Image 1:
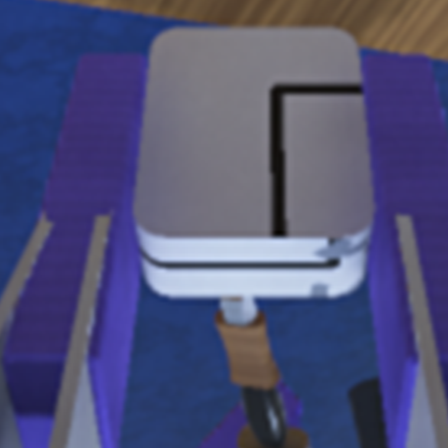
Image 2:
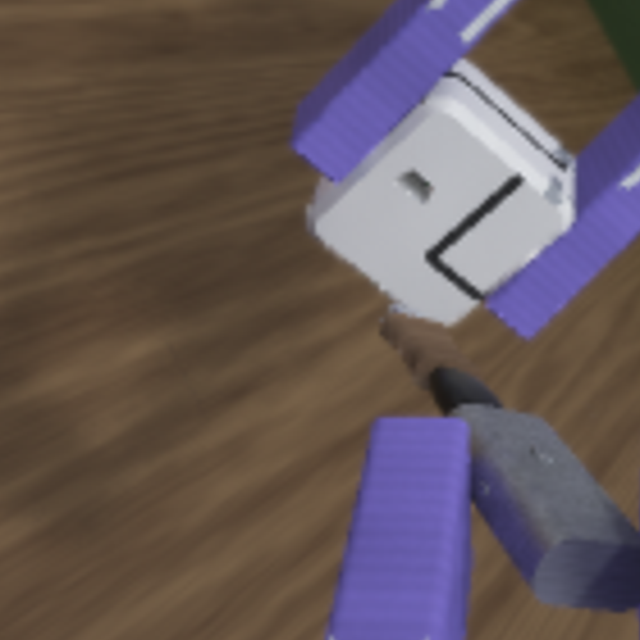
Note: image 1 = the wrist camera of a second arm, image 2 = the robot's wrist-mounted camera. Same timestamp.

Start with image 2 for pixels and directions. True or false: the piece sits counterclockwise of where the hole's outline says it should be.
True.
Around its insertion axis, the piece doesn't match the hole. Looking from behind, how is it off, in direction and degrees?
Counter-clockwise by 19°
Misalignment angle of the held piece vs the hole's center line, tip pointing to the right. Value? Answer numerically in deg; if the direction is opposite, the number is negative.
-22
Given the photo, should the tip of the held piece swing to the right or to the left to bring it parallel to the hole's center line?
Right
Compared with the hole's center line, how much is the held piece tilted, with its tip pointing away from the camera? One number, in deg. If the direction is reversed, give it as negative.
15
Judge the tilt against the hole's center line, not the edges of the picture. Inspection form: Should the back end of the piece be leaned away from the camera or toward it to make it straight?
The back end should be leaned 15° away from the camera.
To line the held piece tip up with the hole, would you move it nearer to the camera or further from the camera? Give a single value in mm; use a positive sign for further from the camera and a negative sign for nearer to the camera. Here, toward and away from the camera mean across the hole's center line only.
-2.5
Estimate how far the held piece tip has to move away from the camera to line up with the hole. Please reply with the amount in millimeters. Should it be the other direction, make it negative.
-2.5
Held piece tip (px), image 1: [233, 293]
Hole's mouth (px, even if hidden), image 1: [207, 205]
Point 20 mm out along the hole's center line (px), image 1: [212, 275]
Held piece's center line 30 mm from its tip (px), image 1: [270, 433]
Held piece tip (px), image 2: [402, 316]
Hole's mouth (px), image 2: [416, 185]
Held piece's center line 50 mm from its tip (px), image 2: [566, 533]
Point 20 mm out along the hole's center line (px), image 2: [398, 259]
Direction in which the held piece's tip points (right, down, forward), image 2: [-0.42, -0.36, 0.83]
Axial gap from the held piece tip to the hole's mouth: 28.5 mm
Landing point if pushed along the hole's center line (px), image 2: [426, 203]
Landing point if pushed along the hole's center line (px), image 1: [229, 198]
